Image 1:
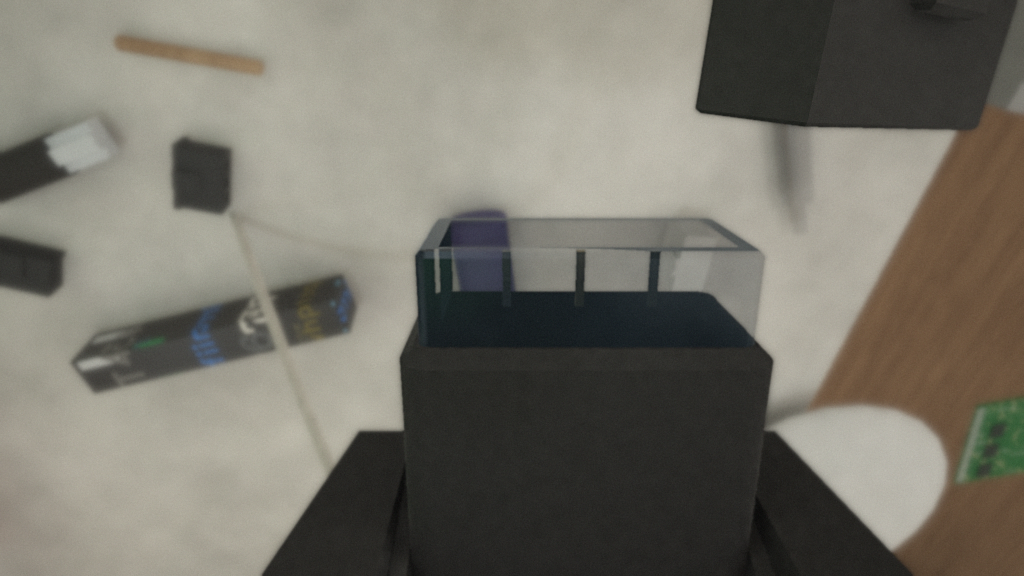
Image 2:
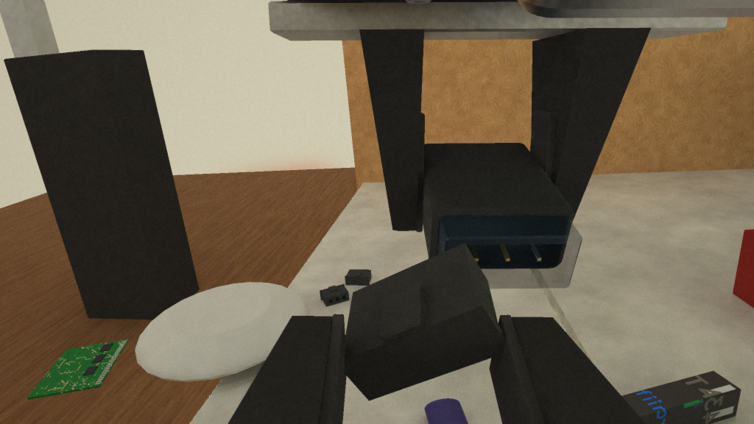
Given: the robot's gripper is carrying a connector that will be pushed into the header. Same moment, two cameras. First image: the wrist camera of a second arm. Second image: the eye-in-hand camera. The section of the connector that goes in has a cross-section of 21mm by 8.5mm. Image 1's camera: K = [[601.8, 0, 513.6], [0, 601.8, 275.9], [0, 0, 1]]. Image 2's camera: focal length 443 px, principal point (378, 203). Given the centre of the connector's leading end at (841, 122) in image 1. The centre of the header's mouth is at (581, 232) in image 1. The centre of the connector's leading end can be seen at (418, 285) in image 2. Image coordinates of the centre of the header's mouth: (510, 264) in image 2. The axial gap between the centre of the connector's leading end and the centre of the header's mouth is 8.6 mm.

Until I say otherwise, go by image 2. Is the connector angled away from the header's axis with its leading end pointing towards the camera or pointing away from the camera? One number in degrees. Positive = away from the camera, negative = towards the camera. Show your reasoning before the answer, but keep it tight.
Leading end at (418, 285)
10 mm back along its center line: (420, 328)
If it were straight, that would be at (424, 330)
The difference has a component of 2.5 px towards the camera
At about 4.89 px/mm, that's 2.5 / 4.89 = 0.5 mm
Its tail end leans asin(0.5 / 10) = 3° that way, so its leading end points away from the camera
Answer: 3
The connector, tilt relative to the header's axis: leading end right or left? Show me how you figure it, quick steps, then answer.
Leading end at (418, 285)
10 mm back along its center line: (420, 328)
If it were straight, that would be at (424, 330)
The difference has a component of 3.8 px left
At about 6.69 px/mm, that's 3.8 / 6.69 = 0.6 mm
Its tail end leans asin(0.6 / 10) = 3° that way, so its leading end points right
Answer: right
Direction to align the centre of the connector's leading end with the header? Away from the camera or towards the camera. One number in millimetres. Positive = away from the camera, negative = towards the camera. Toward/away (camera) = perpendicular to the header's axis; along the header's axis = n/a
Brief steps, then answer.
Image 2: leading end at (418, 285), header at (510, 264)
Image 1: leading end at (841, 122), header at (581, 232)
Let g be the gap along the axis, d the offset away from image 2's camera, and s the offset to the right in image 2
s ≈ -16.4 mm
In image 2 it looks -1.9 mm out along the axis: 0.66 g + 0.74 d + 0.11 s = -1.9
In image 1 it looks 8.3 mm out along the axis: 0.97 g + 0.21 d - 0.09 s = 8.3
Solving: g = 8.8 mm, d = -7.9 mm
Answer: 7.9
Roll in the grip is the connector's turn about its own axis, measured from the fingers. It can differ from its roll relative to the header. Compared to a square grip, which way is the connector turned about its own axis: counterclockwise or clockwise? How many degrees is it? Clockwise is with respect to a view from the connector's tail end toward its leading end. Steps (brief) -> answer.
Across its leading end, its midline runs from (366, 307) to (476, 260)
Square in the fingers, that would run from (356, 283) to (482, 287)
So it's rolled about 31° counterclockwise
Answer: counterclockwise, 31°
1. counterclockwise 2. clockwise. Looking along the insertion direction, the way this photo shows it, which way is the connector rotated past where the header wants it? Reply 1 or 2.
1
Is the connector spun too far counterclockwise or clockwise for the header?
Counterclockwise
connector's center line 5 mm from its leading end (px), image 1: (859, 48)
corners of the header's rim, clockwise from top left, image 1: (451, 220), (700, 220), (738, 247), (438, 247)
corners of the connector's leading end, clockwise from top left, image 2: (353, 291), (464, 241), (487, 279), (378, 323)
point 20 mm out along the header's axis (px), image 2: (545, 348)
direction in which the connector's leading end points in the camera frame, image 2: [0.06, -0.48, 0.87]
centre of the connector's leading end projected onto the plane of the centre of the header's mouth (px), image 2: (414, 254)
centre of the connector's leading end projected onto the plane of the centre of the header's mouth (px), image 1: (823, 240)
